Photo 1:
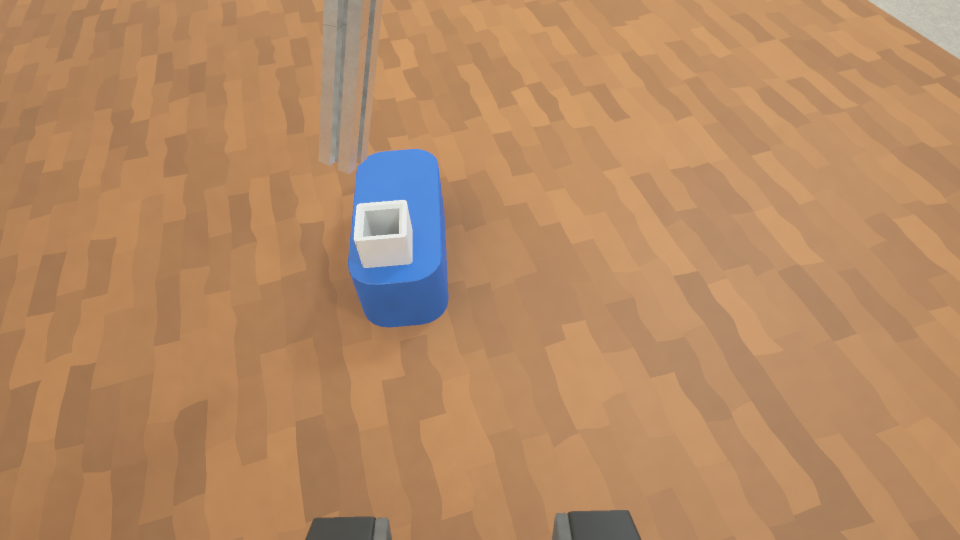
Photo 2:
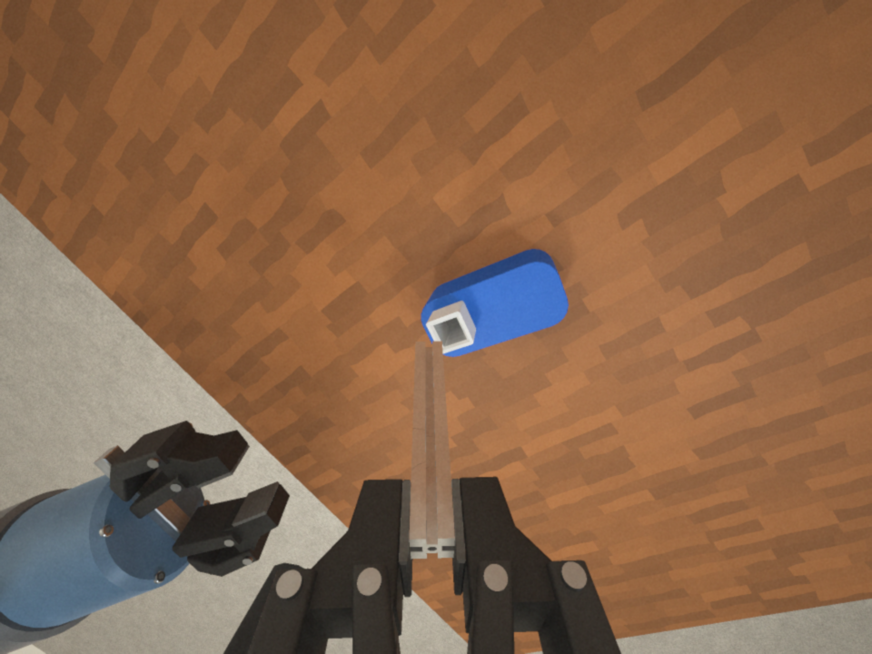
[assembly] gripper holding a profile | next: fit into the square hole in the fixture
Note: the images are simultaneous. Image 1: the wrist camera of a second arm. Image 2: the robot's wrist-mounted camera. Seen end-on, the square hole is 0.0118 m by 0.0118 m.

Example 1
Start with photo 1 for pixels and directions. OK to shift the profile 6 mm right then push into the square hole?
No. Swing the profile's tail end 17 deg left and 2 deg toward the camera, pivoting on its tip. Twist it 26 deg counterclockwise, as seen from its tail end. Then make that move, and push it straight in.
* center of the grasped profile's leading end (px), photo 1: [343, 159]
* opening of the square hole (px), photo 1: [380, 219]
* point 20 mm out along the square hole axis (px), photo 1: [368, 174]
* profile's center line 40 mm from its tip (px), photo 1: [352, 23]
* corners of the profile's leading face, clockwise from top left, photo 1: [318, 161], [337, 146], [366, 158], [349, 174]
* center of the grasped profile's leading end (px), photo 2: [428, 351]
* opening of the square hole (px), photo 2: [449, 333]
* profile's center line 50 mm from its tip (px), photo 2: [430, 471]
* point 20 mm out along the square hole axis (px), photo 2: [442, 354]
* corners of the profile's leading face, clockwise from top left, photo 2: [415, 341], [442, 341], [441, 361], [416, 361]
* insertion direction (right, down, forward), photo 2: [0.19, -0.41, 0.89]
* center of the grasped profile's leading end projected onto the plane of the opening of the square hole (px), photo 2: [441, 322]
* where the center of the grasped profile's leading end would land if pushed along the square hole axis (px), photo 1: [362, 224]
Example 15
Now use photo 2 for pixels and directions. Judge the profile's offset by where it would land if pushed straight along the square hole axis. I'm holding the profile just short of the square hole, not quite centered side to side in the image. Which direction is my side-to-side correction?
Rightward.
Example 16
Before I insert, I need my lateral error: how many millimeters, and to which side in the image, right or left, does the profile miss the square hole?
5 mm, left
